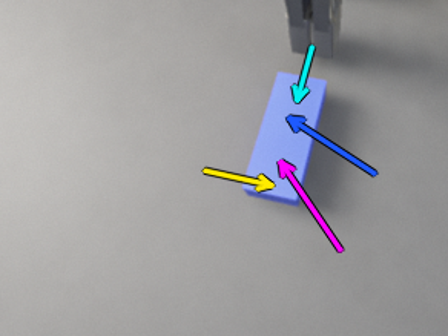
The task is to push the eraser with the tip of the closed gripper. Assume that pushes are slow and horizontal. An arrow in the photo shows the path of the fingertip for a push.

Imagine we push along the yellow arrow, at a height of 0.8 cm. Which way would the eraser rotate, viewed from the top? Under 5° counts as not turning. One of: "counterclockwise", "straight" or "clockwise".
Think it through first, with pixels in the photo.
The push goes from [205, 170] to [271, 185].
In the photo, it goes mostly right.
The center of mass is at [288, 137].
The push's line passes below the center of mass.
Pushing right, below the center of mass, turns it counterclockwise.
Answer: counterclockwise
